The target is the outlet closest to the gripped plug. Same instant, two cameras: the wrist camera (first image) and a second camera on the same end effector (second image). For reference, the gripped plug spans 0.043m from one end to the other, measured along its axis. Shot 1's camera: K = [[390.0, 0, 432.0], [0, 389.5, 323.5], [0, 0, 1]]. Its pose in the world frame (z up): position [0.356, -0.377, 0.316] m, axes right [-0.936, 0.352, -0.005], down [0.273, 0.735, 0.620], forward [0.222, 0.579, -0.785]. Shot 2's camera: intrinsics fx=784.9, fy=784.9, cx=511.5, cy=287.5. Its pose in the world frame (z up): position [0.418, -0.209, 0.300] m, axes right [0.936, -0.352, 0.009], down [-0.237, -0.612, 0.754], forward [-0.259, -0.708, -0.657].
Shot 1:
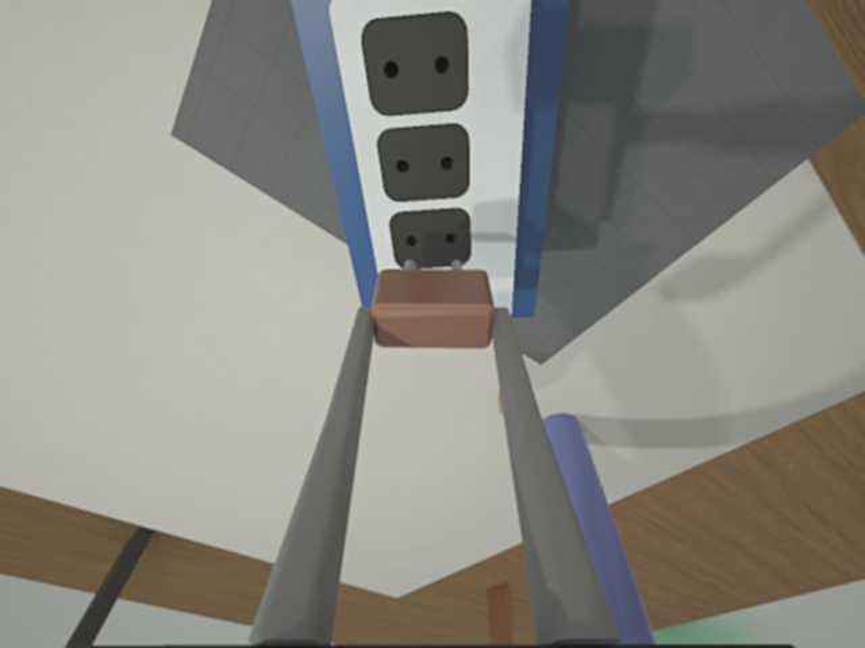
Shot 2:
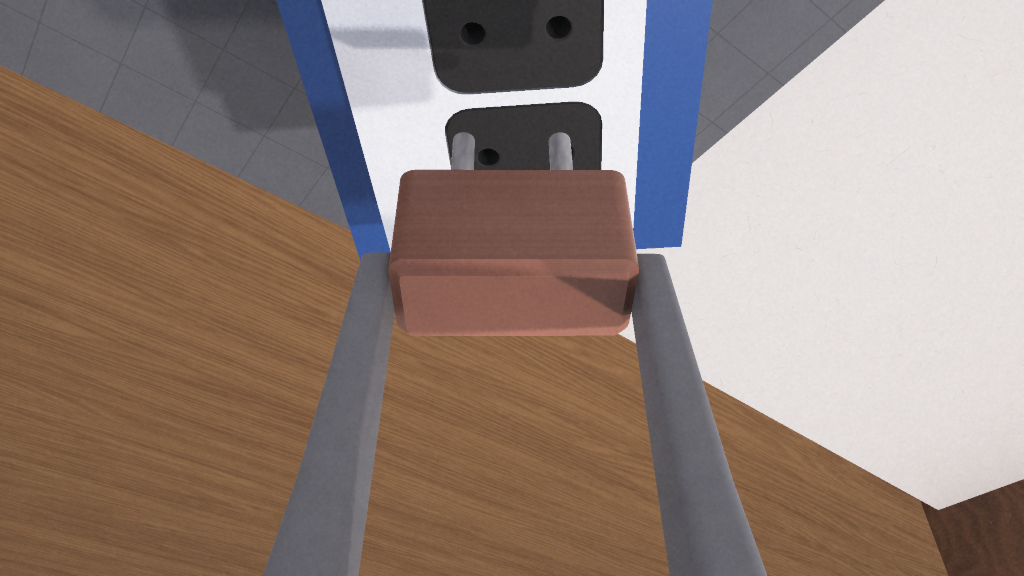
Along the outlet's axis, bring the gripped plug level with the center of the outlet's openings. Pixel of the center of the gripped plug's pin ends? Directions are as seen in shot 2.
(510, 50)
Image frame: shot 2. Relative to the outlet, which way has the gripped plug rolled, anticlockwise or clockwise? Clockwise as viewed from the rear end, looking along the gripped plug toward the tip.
Clockwise
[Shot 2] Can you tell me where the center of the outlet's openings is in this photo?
(515, 31)
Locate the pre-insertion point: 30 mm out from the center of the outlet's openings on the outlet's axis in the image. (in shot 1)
(430, 272)
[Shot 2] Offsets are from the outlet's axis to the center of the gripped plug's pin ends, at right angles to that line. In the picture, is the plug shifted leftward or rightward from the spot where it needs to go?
It's shifted leftward.
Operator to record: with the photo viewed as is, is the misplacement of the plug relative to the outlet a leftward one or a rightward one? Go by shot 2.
Leftward
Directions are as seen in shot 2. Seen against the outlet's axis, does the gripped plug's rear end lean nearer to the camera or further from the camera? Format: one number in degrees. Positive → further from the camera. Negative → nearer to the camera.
0
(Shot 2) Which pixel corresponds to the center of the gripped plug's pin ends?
(511, 139)
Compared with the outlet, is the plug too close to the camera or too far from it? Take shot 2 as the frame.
Too far
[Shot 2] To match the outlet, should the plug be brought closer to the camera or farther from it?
Closer
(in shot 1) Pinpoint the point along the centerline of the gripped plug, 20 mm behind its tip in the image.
(433, 290)
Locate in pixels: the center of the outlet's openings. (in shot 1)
(431, 240)
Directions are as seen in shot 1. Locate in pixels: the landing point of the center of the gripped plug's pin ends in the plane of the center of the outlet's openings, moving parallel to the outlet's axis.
(433, 230)
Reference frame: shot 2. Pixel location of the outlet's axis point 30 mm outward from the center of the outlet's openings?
(517, 114)
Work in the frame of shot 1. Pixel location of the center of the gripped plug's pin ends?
(433, 264)
